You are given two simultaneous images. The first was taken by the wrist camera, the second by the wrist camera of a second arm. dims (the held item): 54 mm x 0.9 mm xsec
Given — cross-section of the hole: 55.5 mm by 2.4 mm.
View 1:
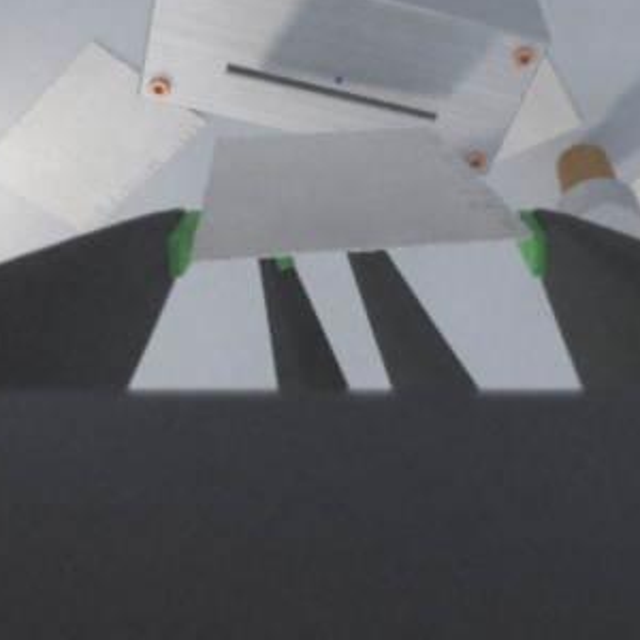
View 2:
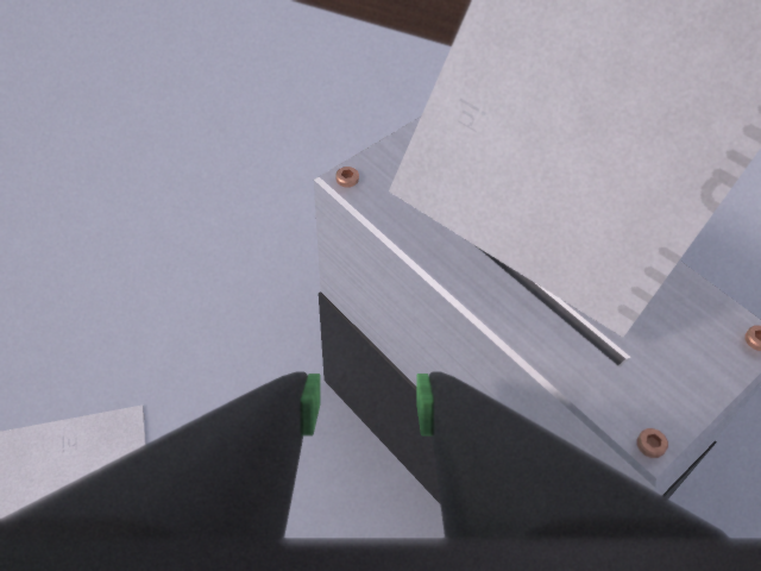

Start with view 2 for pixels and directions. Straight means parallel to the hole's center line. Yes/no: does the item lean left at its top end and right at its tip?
no
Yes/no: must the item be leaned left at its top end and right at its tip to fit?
yes
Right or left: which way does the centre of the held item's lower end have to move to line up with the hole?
Right
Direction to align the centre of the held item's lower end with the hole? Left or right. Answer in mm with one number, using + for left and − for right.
-3.7
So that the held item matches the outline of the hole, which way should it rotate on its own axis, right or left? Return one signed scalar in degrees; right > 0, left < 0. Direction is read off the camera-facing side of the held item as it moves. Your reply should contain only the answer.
-16
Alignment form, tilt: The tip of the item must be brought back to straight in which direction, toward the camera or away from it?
The tip must be brought back 22° away from the camera.
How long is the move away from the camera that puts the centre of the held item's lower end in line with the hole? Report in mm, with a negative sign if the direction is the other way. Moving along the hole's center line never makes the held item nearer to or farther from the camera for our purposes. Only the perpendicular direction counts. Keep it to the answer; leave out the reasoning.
5.2
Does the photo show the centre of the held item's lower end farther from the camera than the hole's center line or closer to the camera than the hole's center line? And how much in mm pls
Closer, 5.2 mm
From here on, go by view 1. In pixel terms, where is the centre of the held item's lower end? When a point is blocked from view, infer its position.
(325, 133)
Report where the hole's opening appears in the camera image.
(334, 94)
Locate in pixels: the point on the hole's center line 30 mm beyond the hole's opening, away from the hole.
(329, 168)
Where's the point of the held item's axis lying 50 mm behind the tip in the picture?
(344, 186)
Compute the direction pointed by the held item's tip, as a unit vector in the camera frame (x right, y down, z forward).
[-0.13, -0.19, 0.97]
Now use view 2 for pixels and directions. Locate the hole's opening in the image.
(517, 273)
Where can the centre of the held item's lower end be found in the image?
(501, 261)
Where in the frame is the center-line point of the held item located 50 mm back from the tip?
(637, 22)
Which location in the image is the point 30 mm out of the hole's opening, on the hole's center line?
(545, 171)
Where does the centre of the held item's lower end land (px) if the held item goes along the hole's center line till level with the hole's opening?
(495, 288)
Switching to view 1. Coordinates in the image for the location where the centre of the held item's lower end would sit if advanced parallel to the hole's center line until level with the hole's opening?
(327, 113)
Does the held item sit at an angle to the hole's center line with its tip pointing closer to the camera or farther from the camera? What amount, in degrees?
Farther, 25 degrees
